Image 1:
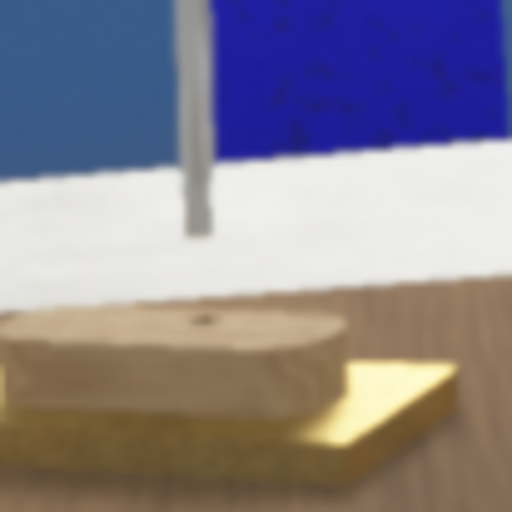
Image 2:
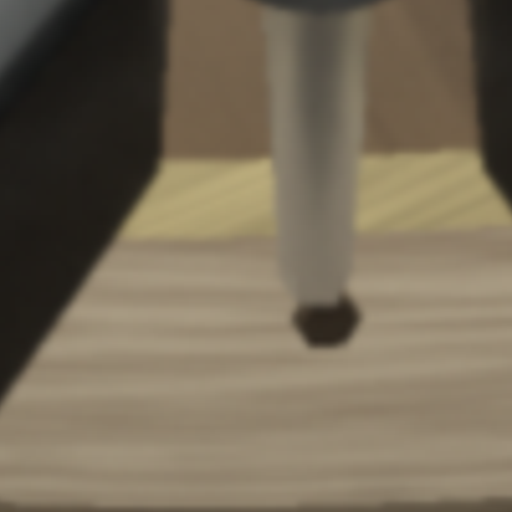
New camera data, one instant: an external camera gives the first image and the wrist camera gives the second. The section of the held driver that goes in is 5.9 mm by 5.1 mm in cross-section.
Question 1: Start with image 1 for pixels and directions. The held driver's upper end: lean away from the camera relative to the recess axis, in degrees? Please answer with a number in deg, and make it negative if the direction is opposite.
-2
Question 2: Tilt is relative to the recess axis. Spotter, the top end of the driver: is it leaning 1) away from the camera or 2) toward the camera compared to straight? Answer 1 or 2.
2
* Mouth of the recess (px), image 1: (205, 320)
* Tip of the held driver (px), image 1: (198, 235)
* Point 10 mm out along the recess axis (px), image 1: (200, 266)
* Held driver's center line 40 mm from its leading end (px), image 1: (193, 17)
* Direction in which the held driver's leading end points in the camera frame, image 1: [0.03, 0.96, 0.29]
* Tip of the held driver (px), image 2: (315, 276)
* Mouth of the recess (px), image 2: (326, 317)
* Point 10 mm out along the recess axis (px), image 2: (319, 292)
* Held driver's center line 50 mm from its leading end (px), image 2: (317, 81)
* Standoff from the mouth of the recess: 15.8 mm
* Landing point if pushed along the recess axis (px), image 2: (326, 317)
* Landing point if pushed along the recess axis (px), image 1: (205, 320)
